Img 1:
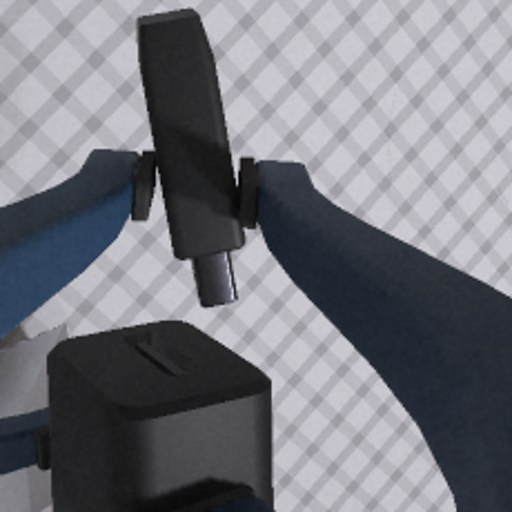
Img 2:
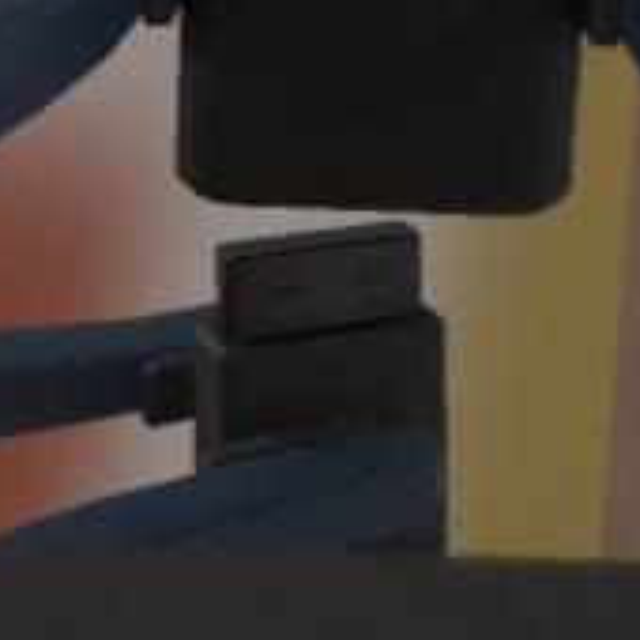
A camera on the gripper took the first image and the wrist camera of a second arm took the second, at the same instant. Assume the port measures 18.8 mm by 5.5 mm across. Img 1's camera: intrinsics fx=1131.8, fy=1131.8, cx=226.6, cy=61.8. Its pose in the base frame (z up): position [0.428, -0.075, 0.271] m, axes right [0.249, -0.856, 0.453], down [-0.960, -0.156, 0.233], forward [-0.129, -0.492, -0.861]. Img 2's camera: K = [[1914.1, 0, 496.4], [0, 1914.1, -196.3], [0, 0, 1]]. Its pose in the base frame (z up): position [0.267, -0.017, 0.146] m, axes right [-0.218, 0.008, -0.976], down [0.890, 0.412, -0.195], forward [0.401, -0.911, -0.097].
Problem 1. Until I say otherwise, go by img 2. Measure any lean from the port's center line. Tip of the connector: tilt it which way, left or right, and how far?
3° to the right

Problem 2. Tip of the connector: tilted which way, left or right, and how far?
3° to the left

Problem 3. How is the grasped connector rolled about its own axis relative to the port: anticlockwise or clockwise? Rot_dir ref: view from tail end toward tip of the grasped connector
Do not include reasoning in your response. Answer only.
Clockwise

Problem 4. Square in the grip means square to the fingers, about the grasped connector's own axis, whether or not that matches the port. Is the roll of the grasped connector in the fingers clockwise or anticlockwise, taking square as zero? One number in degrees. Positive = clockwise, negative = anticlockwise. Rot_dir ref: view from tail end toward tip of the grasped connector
-5

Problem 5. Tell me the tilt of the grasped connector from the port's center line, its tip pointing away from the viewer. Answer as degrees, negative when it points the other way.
+8

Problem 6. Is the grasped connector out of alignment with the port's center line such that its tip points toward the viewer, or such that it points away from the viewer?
Away

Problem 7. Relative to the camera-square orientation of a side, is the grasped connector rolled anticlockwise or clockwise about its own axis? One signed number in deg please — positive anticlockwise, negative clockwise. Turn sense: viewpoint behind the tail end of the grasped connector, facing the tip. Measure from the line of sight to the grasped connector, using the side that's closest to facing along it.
-20

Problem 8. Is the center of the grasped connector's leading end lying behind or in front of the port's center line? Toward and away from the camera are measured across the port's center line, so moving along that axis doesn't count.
Behind

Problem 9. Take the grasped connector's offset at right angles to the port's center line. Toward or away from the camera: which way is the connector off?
Away from the camera

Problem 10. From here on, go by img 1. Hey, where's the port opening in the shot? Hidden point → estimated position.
(160, 352)

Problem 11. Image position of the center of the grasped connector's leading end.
(214, 285)

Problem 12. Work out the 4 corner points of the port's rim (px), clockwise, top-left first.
(118, 337), (151, 331), (205, 369), (170, 377)

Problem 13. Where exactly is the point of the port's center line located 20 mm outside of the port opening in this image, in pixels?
(156, 221)

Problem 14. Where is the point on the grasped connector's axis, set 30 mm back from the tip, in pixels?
(178, 83)

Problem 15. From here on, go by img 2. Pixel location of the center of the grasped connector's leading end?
(319, 237)

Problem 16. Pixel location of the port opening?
(397, 151)

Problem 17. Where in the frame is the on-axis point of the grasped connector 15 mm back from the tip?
(320, 399)

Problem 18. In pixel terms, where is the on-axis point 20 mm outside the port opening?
(385, 363)

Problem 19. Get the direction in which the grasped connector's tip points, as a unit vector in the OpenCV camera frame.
[0.00, -1.00, -0.06]

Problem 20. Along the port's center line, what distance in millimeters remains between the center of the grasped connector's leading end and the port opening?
11 mm

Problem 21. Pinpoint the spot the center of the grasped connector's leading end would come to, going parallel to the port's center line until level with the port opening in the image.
(325, 123)

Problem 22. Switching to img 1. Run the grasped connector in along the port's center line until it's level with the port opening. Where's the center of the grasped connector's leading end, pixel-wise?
(215, 359)
